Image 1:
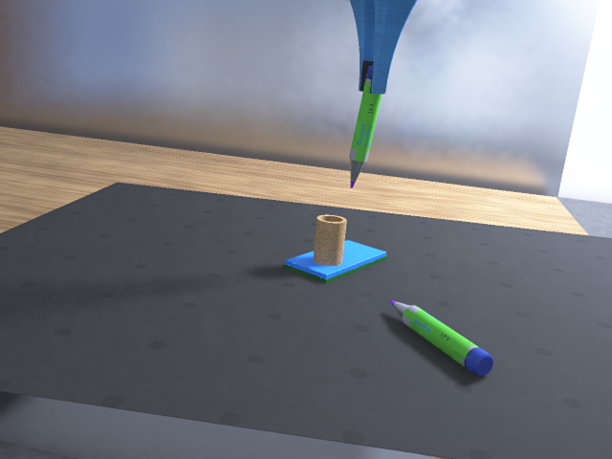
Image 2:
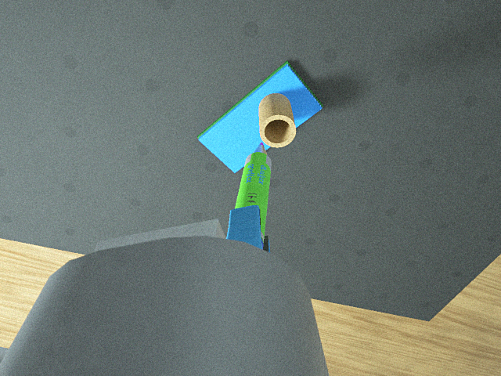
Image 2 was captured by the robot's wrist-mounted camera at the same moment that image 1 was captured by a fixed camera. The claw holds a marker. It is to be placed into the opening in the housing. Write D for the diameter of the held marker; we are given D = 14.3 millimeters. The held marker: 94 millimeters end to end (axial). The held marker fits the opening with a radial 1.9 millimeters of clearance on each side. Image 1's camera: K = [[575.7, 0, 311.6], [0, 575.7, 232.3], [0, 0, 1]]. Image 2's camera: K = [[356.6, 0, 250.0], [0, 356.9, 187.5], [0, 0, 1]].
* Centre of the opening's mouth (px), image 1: [331, 218]
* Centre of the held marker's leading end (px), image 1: [351, 188]
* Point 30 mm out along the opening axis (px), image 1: [335, 182]
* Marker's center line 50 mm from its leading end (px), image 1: [365, 125]
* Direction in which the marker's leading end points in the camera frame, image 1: [-0.19, 0.94, 0.30]
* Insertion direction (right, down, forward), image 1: [-0.09, 0.95, 0.29]
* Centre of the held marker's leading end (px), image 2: [261, 143]
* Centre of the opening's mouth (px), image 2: [277, 131]
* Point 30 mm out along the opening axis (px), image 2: [280, 155]
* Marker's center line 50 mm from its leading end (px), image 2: [253, 191]
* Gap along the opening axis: 27.8 mm
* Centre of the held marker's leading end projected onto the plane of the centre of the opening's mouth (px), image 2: [260, 122]
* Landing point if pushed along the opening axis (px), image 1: [347, 221]
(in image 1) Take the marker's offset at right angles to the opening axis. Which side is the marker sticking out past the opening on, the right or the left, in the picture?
right
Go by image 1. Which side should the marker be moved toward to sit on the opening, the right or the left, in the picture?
left
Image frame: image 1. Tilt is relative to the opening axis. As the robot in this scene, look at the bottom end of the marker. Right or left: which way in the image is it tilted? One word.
left
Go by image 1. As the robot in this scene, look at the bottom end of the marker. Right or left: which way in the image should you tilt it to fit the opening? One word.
right
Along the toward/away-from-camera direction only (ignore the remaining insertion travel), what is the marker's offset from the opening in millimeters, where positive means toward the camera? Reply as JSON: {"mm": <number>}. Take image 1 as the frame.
{"mm": 4.0}
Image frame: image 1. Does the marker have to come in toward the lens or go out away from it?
out
